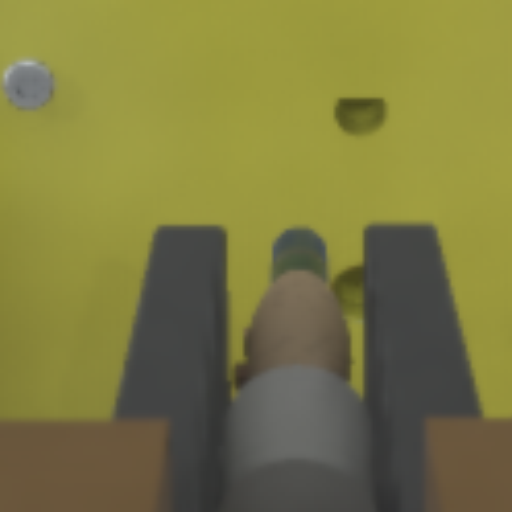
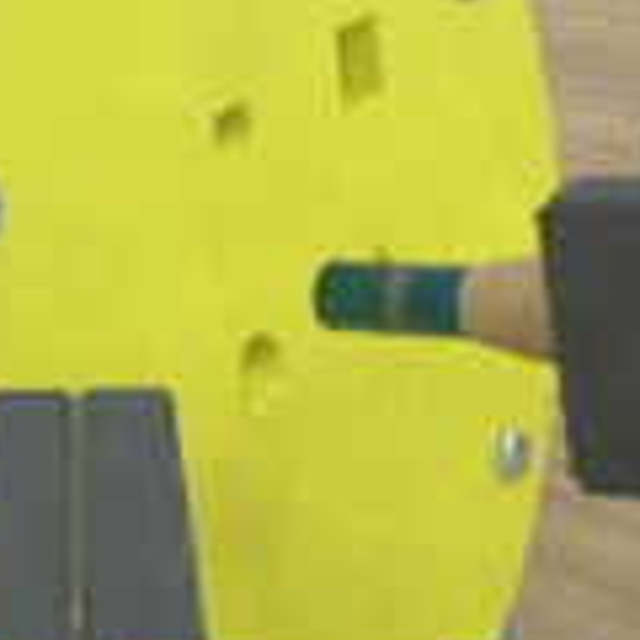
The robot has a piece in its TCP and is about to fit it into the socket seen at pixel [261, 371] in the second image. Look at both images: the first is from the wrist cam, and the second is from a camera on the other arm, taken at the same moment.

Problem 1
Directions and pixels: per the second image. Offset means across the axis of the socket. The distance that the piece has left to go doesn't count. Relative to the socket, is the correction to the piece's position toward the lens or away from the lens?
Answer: Away from the lens
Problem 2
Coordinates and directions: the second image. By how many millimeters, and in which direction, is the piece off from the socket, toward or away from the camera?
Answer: 7.4 mm toward the camera
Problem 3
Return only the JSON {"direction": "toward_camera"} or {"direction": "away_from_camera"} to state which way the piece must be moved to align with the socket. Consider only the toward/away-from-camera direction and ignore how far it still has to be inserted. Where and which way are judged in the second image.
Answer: {"direction": "away_from_camera"}
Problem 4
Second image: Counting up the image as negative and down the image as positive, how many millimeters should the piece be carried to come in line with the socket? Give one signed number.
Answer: +5.0 mm
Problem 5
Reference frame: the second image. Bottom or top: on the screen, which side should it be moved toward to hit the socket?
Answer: bottom
